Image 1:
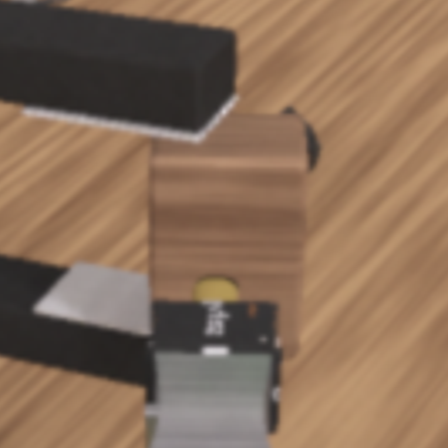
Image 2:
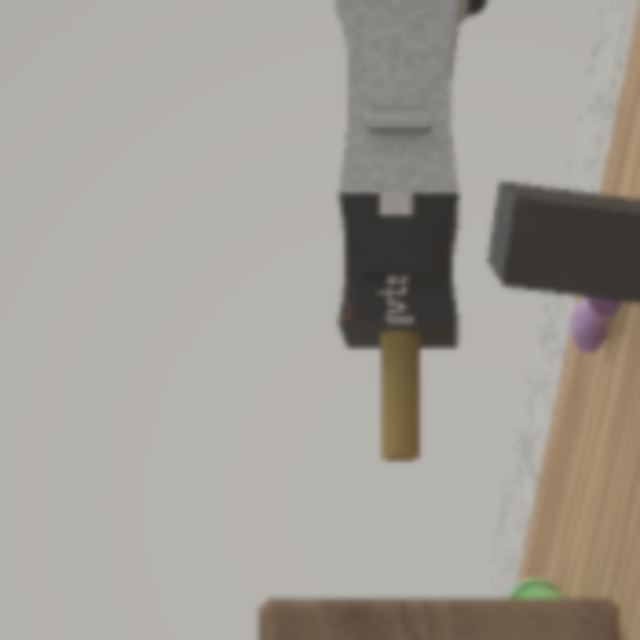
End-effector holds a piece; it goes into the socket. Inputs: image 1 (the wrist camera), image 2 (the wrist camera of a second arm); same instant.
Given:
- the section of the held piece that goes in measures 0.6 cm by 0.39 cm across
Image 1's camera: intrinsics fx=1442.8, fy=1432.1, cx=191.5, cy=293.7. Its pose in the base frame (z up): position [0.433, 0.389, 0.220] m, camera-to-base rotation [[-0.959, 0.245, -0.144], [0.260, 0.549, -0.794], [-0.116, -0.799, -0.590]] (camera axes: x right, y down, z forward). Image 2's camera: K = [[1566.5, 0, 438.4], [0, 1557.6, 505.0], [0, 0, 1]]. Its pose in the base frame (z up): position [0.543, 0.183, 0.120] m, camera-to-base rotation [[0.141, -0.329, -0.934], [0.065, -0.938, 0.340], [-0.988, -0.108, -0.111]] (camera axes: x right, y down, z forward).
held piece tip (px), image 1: (215, 290)
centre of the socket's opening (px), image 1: (216, 288)
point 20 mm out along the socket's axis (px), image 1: (214, 365)
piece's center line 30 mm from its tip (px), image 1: (211, 423)
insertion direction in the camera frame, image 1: [0.03, -0.51, 0.86]
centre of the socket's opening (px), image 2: (478, 598)
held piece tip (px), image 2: (400, 459)
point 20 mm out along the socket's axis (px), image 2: (478, 392)
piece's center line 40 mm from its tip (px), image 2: (401, 54)
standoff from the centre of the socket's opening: 13.5 mm
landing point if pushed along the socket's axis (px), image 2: (399, 598)
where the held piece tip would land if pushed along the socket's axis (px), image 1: (216, 242)

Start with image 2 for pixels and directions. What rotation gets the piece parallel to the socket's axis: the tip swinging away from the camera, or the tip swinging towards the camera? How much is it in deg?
0°

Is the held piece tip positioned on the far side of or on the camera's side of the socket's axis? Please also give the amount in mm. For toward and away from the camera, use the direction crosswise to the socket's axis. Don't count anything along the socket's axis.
camera's side, 0.1 mm

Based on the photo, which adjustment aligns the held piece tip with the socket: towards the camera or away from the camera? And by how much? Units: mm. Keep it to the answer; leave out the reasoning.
away, 0.1 mm

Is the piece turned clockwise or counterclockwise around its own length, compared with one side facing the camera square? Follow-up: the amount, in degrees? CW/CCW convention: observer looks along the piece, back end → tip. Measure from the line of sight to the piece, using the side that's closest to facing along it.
Hard to tell from this view: probably between 22° clockwise and 6° counterclockwise. A closer look or another angle would help.
